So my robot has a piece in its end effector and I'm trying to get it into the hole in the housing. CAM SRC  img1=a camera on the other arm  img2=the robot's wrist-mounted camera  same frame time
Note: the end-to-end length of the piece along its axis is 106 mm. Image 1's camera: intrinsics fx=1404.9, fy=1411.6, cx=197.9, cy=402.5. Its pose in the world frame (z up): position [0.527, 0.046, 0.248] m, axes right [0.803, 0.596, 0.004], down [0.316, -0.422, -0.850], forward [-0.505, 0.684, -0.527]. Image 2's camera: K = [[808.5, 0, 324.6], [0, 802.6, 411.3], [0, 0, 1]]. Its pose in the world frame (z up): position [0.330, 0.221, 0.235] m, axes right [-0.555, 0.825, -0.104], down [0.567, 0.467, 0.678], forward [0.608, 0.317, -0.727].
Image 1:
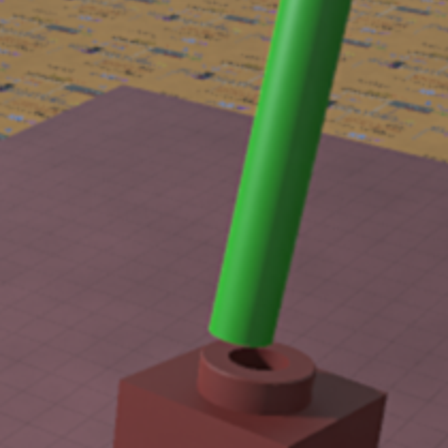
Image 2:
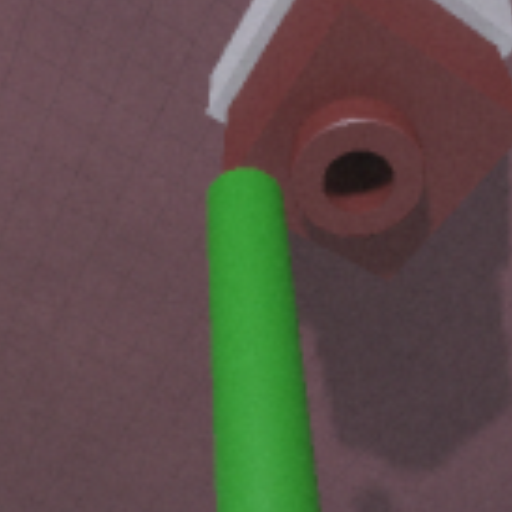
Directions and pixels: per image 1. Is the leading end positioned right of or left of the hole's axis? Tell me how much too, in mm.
4.0 mm left

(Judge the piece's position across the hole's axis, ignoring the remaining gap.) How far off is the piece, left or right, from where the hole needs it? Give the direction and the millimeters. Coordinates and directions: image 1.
4.0 mm left

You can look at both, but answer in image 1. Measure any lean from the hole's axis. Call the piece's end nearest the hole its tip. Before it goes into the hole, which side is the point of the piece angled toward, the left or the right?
It's angled toward the left.

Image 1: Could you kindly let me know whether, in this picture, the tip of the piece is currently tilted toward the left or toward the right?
The tip is tilted toward the left.

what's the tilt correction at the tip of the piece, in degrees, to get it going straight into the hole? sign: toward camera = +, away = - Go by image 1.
-3.9°

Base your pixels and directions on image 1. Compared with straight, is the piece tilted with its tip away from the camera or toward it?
It's tilted with its tip toward the camera.

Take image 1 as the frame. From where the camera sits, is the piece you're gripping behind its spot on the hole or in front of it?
In front

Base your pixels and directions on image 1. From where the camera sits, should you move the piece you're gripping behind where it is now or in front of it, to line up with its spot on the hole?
Behind
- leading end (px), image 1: [241, 335]
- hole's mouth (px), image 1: [258, 359]
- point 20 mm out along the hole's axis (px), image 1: [271, 265]
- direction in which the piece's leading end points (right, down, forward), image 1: [-0.20, 0.92, 0.34]
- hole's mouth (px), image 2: [358, 182]
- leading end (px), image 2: [245, 200]
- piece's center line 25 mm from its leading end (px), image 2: [253, 314]
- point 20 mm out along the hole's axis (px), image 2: [367, 253]
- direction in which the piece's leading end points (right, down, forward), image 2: [-0.11, -0.80, 0.59]
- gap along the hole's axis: 11.8 mm
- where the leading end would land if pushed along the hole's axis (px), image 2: [246, 160]
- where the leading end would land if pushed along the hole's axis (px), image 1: [233, 392]
